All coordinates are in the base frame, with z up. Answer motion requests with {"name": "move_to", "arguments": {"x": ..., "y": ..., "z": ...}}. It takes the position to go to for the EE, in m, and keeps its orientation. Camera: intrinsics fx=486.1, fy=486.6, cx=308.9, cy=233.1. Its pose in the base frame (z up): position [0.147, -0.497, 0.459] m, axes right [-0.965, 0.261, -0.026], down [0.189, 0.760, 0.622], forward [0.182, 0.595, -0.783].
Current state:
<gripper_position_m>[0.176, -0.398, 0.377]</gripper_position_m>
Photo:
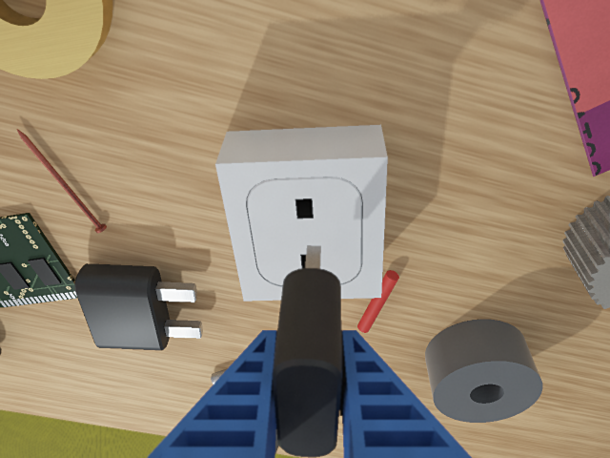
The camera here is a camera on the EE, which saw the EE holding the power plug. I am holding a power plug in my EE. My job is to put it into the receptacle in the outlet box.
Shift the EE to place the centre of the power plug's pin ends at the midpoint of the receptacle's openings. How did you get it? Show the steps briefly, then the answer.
Now at [0.176, -0.398, 0.377]
Move by [0.002, -0.004, -0.016]
x: 0.176 + 0.002 = 0.178
y: -0.398 - 0.004 = -0.402
z: 0.377 - 0.016 = 0.361
Final answer: {"name": "move_to", "arguments": {"x": 0.178, "y": -0.402, "z": 0.361}}
